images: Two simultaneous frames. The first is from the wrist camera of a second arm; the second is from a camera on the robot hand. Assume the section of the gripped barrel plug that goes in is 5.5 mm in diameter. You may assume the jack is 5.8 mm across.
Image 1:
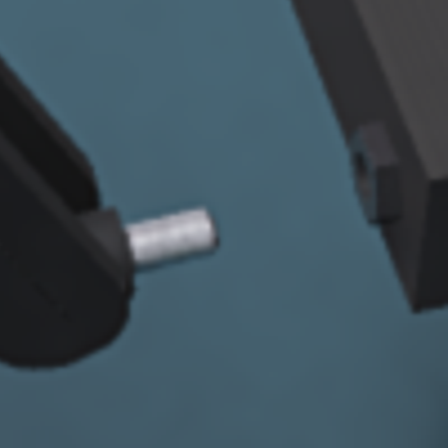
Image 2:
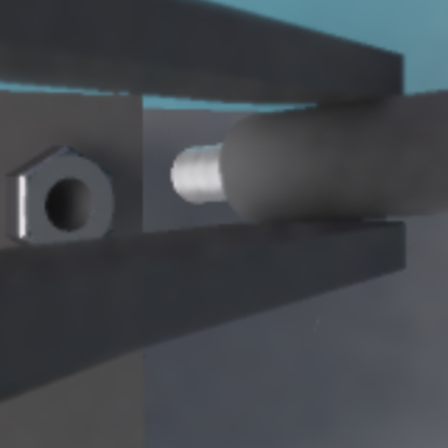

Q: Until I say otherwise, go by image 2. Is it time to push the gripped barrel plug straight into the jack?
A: No. Swing the gripped barrel plug's back end 3 degrees down in the image, pivoting on its tip. Move the gripped barrel plug 3.1 mm down in the image and 0.8 mm closer to the camera. Then slide it straight in.
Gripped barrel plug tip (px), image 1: (213,230)
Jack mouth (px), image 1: (363,176)
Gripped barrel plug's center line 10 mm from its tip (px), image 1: (131,250)
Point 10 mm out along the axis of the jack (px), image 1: (282,191)
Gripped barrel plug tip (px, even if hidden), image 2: (190,175)
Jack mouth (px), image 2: (69,204)
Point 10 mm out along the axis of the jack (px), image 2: (126,205)
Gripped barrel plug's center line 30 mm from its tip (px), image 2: (410,155)
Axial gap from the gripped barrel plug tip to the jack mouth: 19.1 mm
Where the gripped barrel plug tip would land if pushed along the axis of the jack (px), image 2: (77,175)
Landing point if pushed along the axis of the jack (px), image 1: (370,202)
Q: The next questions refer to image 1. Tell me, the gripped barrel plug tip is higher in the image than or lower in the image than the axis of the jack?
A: Lower
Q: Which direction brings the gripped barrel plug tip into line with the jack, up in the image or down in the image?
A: Up
